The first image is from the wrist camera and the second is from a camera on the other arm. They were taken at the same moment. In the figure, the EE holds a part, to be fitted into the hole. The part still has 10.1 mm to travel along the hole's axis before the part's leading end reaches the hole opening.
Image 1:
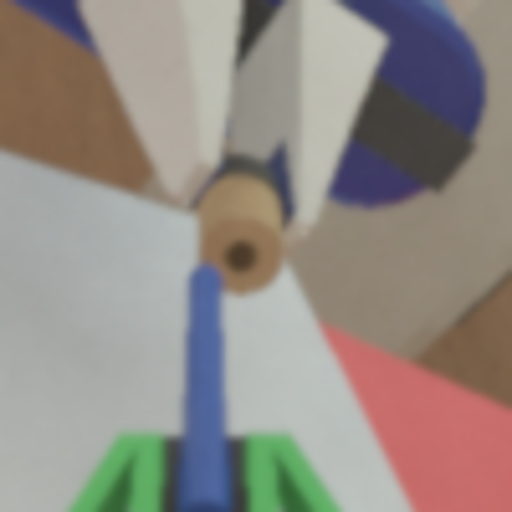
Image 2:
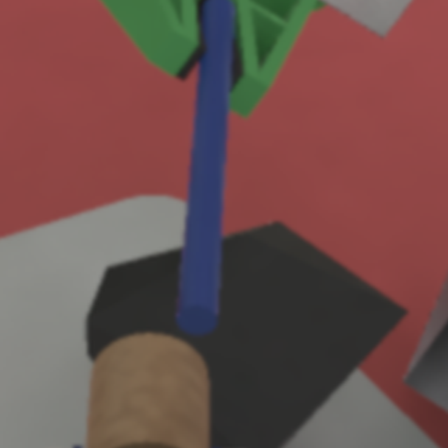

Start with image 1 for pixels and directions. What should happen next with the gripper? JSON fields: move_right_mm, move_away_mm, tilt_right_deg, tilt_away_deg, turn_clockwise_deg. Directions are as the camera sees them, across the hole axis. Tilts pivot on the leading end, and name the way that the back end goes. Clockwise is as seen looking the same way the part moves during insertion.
{"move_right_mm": 4.7, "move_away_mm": 1.8, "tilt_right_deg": -1, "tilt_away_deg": 7, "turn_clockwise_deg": 0}
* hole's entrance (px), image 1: (240, 257)
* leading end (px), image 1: (204, 280)
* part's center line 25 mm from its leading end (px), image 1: (204, 365)
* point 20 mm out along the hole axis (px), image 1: (243, 332)
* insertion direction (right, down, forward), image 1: [0.01, -0.48, 0.87]
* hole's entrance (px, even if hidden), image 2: (149, 380)
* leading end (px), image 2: (196, 320)
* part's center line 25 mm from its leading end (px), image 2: (208, 159)
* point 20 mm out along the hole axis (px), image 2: (152, 249)
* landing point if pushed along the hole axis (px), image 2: (197, 389)
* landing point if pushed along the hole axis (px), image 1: (205, 245)
